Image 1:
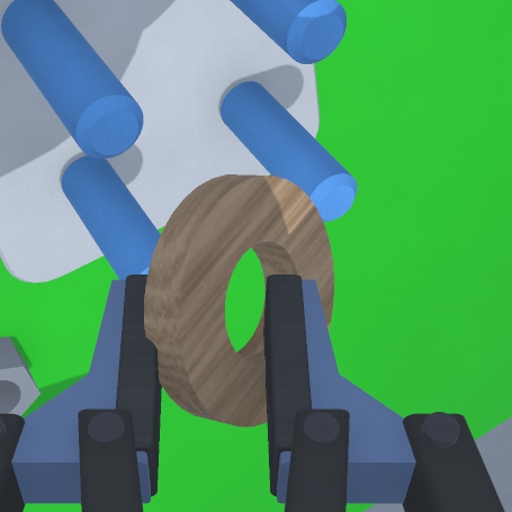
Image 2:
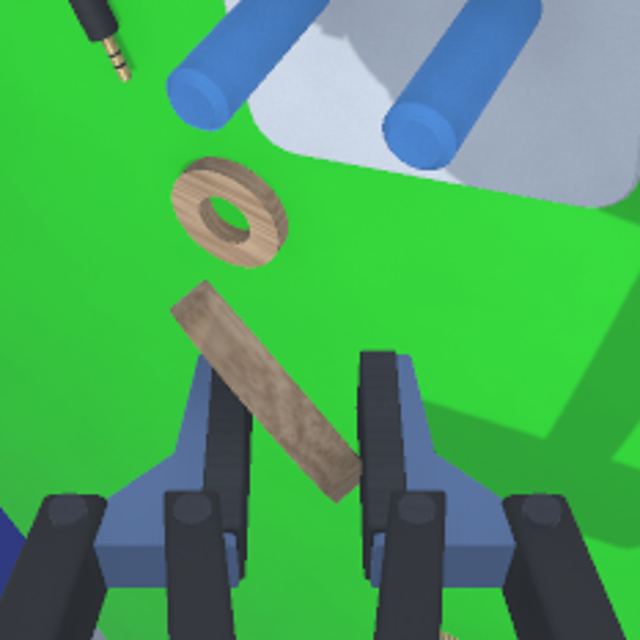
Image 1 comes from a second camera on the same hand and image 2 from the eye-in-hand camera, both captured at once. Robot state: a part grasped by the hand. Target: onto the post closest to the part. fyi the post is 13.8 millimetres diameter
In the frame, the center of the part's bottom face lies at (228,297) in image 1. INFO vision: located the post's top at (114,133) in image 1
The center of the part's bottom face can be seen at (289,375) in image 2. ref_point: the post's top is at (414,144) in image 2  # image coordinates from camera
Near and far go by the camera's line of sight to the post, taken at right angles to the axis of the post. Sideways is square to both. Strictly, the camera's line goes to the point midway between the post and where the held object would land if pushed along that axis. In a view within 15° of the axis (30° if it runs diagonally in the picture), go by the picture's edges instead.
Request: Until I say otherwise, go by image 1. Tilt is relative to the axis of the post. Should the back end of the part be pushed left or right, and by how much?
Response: Left, 34°
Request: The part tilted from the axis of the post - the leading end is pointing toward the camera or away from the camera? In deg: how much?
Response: away, 10°
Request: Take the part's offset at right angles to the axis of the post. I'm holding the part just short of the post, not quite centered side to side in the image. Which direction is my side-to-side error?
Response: Leftward.
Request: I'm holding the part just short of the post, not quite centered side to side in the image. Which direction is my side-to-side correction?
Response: Rightward.
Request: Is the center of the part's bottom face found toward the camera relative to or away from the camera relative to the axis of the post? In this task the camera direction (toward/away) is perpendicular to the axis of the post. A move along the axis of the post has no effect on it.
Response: toward
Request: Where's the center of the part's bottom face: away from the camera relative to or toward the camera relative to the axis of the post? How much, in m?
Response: toward, 0.0040 m
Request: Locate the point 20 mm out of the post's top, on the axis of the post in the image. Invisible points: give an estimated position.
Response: (159,192)
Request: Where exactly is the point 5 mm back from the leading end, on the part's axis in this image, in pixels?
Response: (254,301)
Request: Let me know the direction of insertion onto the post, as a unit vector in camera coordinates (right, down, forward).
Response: [-0.46, -0.64, 0.62]
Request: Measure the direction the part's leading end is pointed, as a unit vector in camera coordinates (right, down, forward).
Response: [-0.76, -0.12, 0.64]
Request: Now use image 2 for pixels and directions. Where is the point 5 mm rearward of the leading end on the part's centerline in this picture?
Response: (263,398)
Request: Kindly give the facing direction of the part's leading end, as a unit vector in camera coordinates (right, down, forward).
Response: [0.76, -0.65, 0.01]
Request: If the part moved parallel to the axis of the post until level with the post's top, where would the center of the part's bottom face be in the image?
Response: (427,163)
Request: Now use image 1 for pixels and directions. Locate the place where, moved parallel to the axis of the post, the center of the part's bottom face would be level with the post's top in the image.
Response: (98,123)
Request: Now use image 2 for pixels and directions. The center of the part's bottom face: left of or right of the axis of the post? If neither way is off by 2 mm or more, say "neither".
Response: right
